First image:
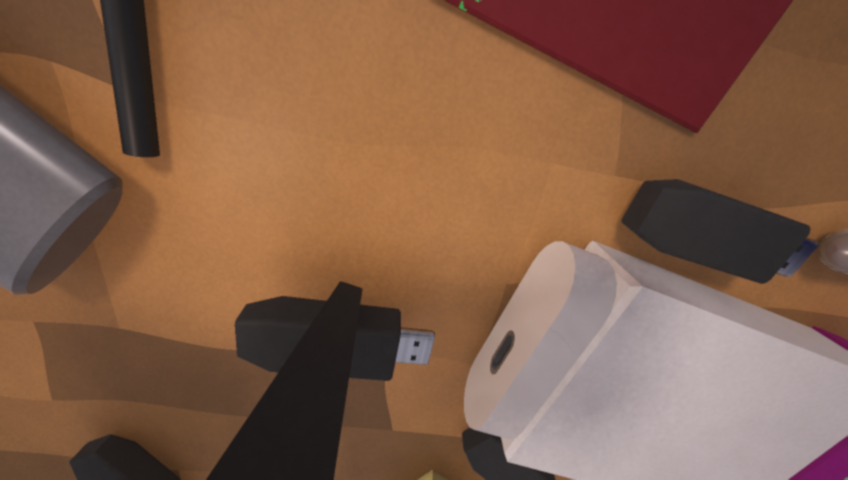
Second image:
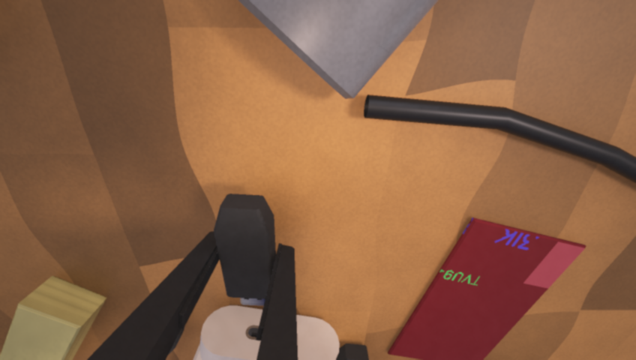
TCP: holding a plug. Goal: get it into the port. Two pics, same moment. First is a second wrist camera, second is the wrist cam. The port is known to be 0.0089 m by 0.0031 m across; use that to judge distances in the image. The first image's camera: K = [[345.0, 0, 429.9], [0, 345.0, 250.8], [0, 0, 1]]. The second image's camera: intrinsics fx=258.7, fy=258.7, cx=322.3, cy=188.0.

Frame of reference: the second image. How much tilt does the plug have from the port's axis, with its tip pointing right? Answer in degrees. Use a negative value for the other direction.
+11
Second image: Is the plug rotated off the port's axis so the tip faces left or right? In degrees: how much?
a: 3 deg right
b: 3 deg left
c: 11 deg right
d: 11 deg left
c
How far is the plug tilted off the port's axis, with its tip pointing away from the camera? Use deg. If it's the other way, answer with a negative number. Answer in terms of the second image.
+4
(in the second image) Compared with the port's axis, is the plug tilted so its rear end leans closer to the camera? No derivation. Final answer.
Yes
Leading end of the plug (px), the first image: (431, 348)
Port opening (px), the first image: (501, 352)
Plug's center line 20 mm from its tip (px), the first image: (329, 338)
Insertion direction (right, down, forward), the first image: [0.93, 0.34, 0.17]
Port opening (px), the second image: (262, 333)
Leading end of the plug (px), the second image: (254, 301)
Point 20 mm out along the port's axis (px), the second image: (272, 289)
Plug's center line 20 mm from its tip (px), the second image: (248, 252)
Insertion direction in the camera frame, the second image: [-0.25, 0.87, 0.43]
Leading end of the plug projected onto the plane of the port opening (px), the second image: (249, 331)
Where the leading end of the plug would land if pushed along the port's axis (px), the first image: (492, 367)
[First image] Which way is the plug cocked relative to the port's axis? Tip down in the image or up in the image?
Up
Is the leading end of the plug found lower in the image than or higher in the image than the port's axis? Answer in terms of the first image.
Lower
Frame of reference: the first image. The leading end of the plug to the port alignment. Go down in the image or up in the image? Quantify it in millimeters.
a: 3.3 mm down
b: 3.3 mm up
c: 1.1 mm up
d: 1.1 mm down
b
